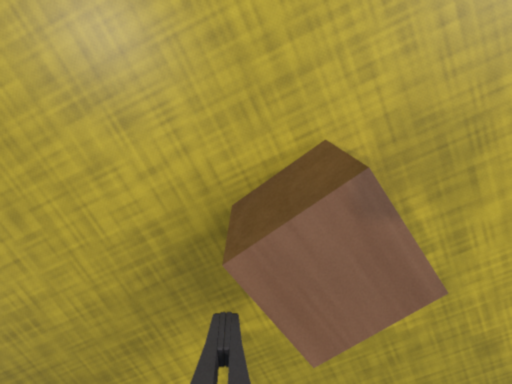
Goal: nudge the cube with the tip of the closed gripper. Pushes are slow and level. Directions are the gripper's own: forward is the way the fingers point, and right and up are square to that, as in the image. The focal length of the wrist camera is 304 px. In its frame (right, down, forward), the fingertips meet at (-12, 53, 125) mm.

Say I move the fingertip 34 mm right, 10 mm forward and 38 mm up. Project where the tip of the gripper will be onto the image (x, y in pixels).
(314, 233)

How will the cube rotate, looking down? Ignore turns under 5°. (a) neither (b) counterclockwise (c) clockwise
c

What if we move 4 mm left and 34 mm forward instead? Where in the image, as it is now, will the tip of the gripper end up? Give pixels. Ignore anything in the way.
(222, 261)

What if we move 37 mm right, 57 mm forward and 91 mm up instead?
(316, 58)
